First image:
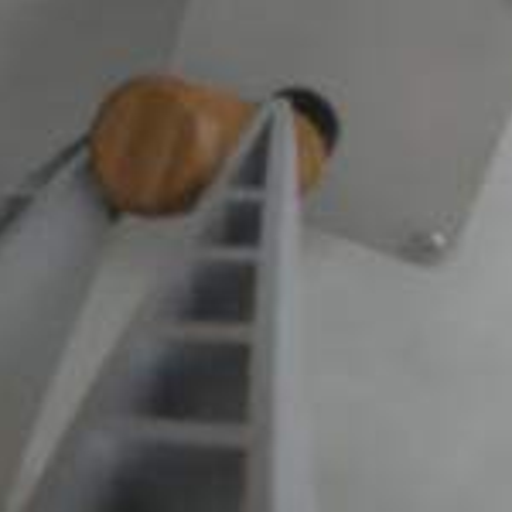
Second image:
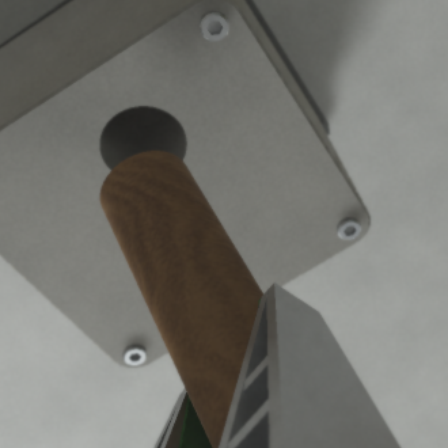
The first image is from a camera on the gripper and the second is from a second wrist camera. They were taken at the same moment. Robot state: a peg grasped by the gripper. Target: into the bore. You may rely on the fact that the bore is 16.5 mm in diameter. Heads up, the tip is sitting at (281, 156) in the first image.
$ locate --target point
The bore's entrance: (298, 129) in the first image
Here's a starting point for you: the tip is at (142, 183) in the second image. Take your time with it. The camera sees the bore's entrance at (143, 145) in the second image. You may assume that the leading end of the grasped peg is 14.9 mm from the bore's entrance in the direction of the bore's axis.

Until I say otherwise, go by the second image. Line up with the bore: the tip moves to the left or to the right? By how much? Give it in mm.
right, 0.9 mm
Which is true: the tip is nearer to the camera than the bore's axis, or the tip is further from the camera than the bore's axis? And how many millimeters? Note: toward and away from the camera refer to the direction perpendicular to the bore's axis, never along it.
nearer, 0.6 mm
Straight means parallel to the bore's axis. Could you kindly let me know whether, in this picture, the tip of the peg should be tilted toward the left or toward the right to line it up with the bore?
The tip should be tilted toward the right.
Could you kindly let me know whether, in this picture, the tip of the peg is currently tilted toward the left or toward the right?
The tip is tilted toward the left.
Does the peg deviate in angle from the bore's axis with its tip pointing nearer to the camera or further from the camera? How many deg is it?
nearer, 11 deg
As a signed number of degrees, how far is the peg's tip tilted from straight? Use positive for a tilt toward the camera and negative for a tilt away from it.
+11°
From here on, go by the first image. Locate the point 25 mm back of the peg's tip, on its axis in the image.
(239, 153)
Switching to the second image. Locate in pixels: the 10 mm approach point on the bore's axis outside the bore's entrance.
(146, 171)
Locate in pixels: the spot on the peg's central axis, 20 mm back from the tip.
(183, 259)
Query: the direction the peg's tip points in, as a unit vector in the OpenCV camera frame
[-0.44, -0.63, 0.64]
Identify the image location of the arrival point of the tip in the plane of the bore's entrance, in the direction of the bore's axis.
(138, 143)
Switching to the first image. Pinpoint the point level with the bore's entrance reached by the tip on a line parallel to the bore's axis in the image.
(299, 134)
